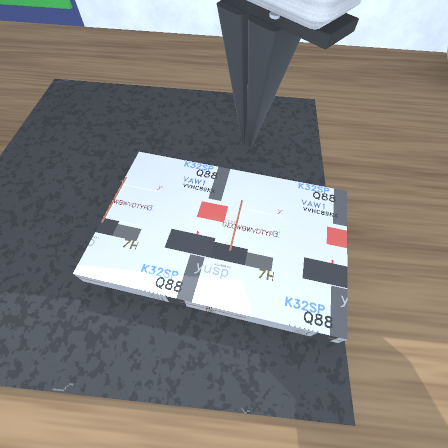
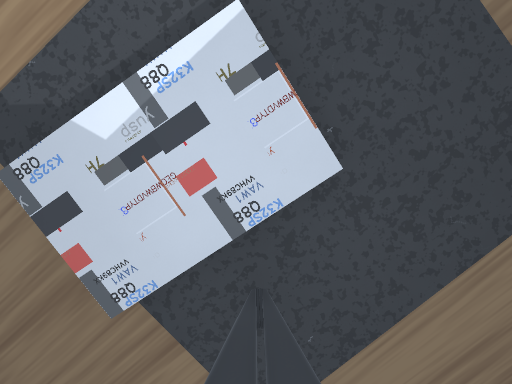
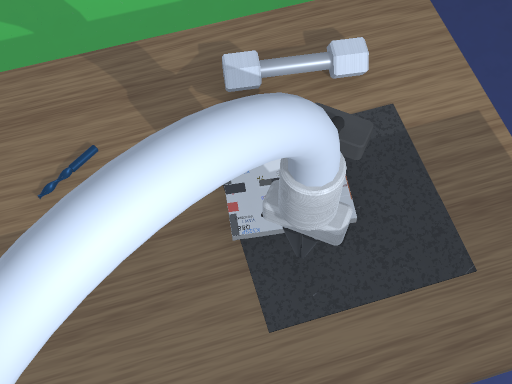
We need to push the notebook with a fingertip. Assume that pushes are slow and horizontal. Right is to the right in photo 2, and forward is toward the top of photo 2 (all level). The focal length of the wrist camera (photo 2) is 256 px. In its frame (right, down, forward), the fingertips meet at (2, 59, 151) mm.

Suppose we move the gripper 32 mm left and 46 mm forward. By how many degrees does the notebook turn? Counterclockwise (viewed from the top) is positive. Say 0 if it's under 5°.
0

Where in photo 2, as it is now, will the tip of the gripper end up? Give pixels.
(203, 214)

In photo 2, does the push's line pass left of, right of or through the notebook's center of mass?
Through it

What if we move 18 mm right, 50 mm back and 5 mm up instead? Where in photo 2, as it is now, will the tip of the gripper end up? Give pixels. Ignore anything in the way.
(289, 374)
